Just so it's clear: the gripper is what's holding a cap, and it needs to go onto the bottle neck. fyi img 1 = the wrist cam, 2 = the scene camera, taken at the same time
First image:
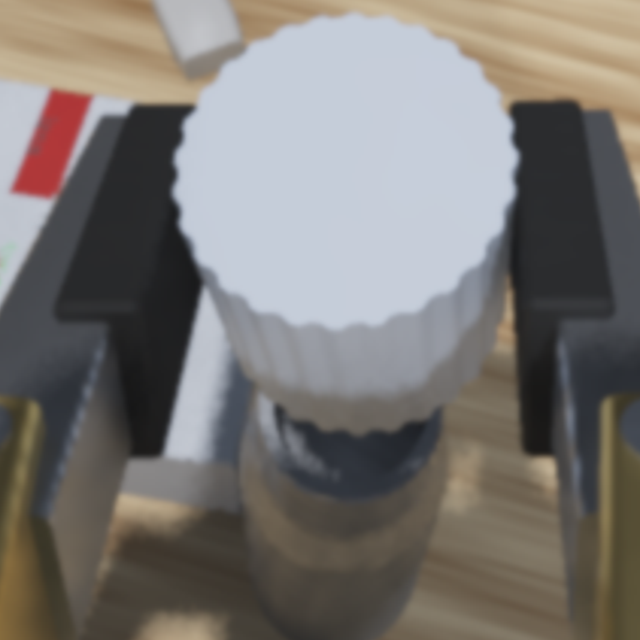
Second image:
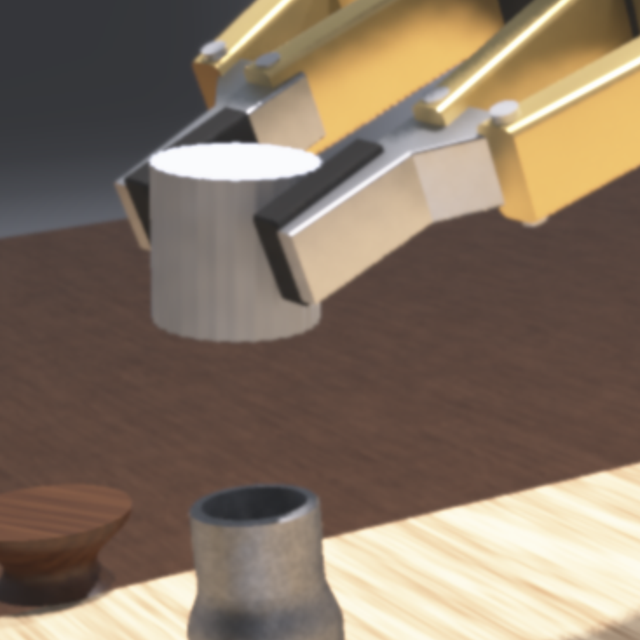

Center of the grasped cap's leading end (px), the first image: [365, 283]

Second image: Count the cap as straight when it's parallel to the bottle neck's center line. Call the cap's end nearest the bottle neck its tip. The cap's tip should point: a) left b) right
b

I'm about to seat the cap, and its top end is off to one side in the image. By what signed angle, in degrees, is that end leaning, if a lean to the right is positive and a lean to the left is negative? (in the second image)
5°
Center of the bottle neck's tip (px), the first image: [351, 399]
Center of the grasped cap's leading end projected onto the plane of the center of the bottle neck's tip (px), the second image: [253, 503]
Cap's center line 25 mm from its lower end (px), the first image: [346, 162]
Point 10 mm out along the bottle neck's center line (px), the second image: [249, 446]

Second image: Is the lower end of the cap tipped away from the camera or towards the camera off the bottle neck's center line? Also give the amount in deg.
Away, 4°

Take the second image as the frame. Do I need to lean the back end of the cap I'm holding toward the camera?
No.
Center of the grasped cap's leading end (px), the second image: [236, 317]
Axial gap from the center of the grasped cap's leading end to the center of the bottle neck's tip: 32 mm
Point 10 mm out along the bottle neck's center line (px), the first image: [354, 368]
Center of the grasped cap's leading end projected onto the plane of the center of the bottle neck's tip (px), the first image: [352, 398]
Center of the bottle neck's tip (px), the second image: [254, 503]

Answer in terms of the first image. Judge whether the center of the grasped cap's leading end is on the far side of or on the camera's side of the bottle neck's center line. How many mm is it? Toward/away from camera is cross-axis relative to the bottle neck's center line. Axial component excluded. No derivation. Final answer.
0 mm
